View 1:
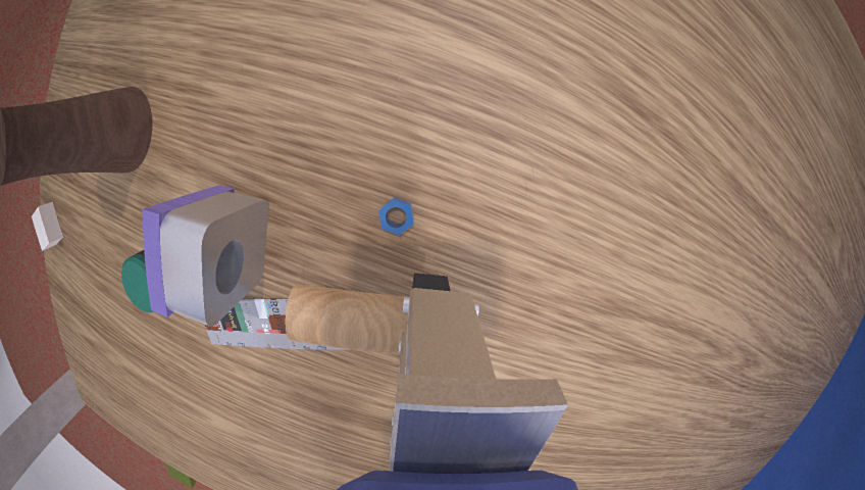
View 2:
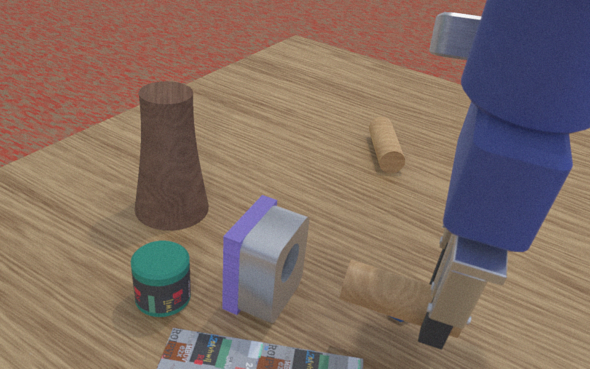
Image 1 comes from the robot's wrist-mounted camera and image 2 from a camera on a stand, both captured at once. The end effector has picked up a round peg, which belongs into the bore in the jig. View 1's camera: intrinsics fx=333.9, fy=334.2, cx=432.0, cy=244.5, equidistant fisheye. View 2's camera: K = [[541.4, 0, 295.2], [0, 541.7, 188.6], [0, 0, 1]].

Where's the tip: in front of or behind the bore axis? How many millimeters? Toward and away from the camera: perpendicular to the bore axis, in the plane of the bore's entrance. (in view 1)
5.0 mm in front
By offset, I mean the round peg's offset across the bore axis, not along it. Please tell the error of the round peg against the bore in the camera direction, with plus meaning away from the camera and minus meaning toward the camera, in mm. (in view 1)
-5.0 mm
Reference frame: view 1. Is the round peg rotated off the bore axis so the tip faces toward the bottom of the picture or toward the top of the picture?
down
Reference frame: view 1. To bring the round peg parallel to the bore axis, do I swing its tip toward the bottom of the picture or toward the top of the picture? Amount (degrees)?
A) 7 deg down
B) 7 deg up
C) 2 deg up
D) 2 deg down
B
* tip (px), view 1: (295, 312)
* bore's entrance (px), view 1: (230, 267)
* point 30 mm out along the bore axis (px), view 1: (285, 283)
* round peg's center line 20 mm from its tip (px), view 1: (339, 318)
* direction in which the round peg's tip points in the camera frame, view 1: [-0.99, -0.11, -0.08]
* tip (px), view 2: (345, 279)
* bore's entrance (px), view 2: (290, 262)
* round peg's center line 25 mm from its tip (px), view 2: (385, 292)
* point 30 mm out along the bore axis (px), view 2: (333, 279)
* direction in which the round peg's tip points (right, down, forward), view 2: [-0.94, -0.28, 0.19]
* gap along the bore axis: 39.2 mm
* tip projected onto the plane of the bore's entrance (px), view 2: (287, 257)
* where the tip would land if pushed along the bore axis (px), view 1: (219, 288)
